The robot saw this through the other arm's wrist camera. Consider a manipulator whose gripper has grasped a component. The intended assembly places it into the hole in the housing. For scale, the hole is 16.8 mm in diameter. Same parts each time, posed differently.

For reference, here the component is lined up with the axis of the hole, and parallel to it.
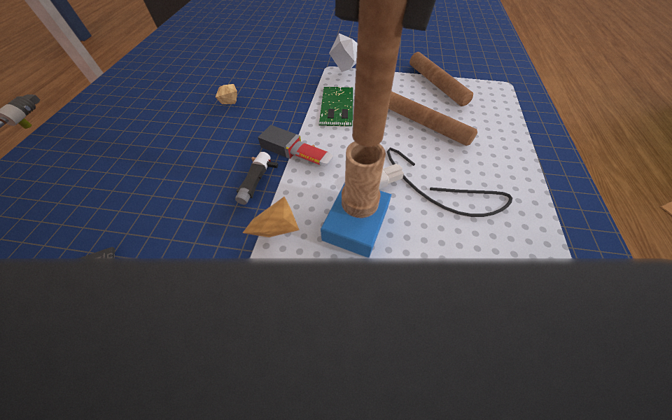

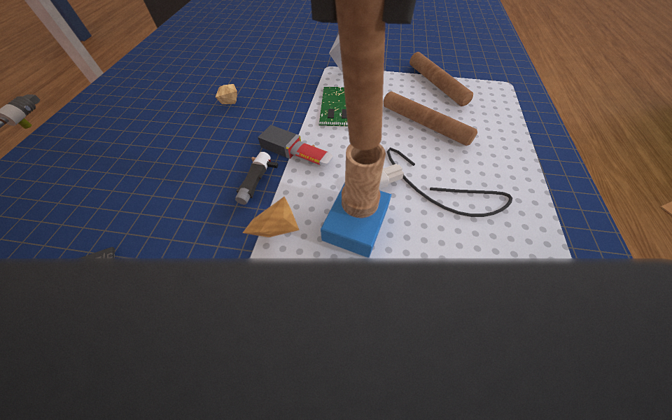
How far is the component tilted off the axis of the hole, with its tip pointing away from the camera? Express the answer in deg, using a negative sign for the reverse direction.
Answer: 1.6
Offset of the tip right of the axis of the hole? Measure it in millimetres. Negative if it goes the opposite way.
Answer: -0.8
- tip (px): [365, 141]
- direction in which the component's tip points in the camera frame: [0.12, 0.55, 0.83]

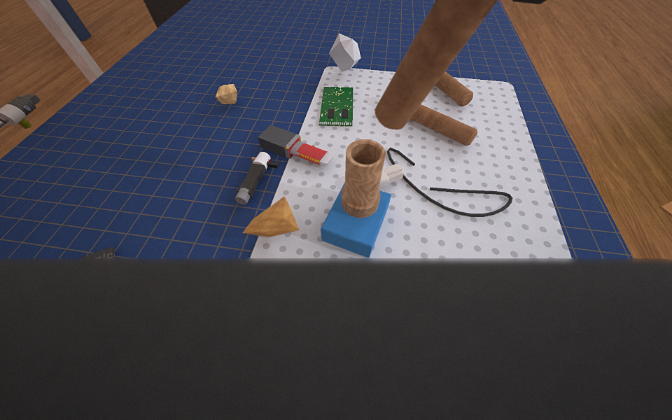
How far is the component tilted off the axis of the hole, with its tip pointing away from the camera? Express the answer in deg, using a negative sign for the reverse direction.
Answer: 4.2
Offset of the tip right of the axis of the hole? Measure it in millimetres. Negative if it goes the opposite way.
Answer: 9.1
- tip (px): [388, 119]
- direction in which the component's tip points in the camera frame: [-0.30, 0.43, 0.85]

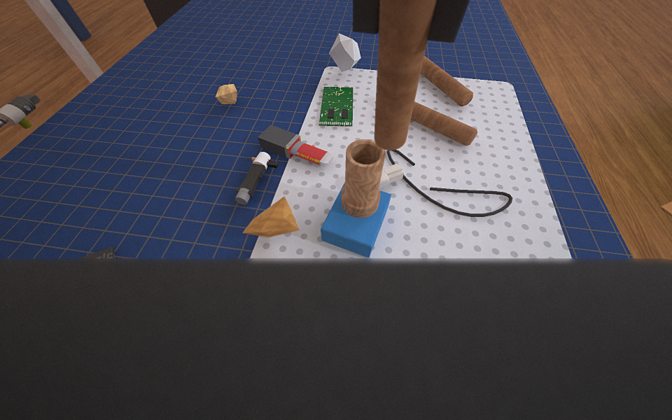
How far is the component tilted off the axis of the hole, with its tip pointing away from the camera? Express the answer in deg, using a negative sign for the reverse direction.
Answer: 11.0
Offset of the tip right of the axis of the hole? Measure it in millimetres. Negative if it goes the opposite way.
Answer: 11.7
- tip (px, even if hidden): [389, 139]
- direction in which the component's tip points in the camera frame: [0.10, 0.41, 0.91]

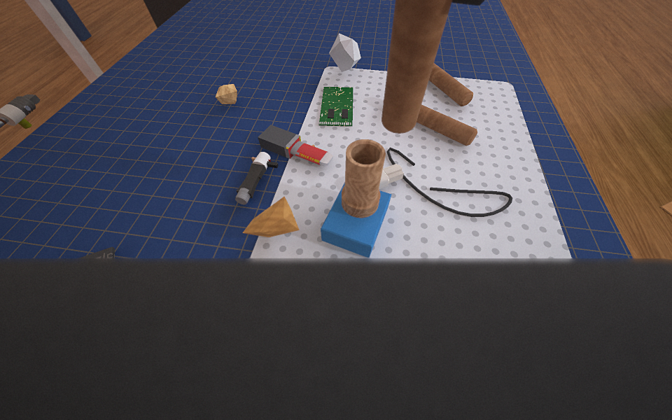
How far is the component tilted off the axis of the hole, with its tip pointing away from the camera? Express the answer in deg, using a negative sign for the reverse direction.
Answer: 12.1
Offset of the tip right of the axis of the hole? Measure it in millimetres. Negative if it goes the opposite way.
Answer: 13.9
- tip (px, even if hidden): [398, 122]
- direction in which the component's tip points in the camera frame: [0.07, 0.39, 0.92]

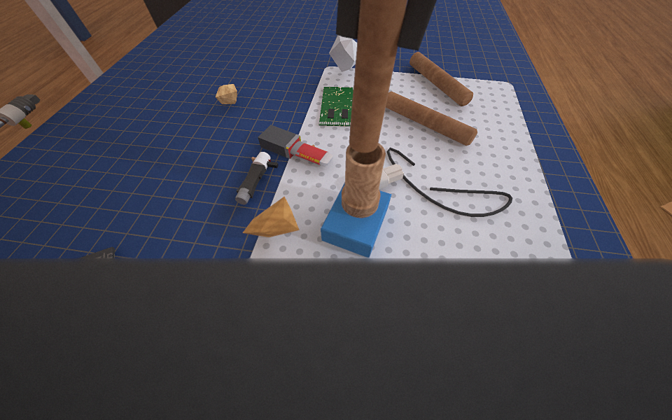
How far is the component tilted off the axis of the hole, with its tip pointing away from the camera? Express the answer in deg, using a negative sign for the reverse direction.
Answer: 0.2
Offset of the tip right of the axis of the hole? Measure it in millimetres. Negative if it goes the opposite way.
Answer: -1.9
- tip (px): [363, 145]
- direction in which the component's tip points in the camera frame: [-0.02, 0.56, 0.83]

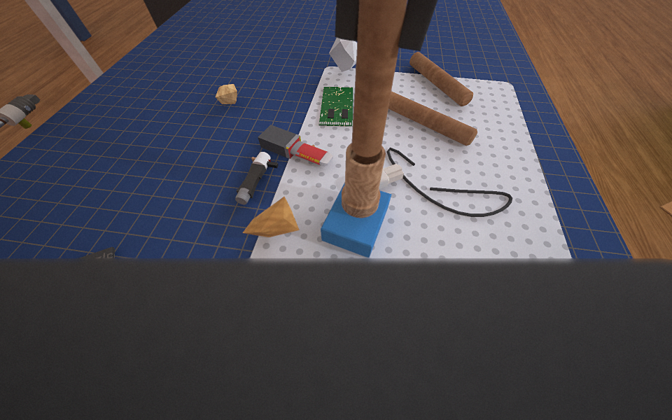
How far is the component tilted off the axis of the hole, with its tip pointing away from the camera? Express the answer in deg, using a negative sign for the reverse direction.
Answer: -0.5
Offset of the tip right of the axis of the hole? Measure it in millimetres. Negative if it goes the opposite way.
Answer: 0.0
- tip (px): [366, 149]
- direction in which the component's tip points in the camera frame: [0.01, 0.57, 0.82]

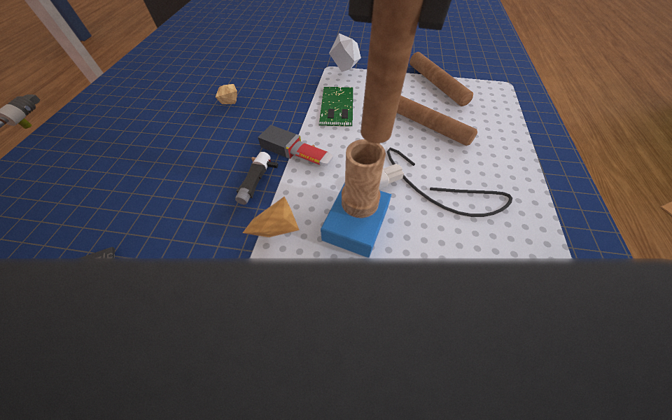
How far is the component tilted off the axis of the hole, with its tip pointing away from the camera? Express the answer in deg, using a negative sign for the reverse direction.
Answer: 3.8
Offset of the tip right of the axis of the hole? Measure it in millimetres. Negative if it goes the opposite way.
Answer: 4.1
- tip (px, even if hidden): [375, 135]
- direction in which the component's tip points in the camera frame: [0.00, 0.51, 0.86]
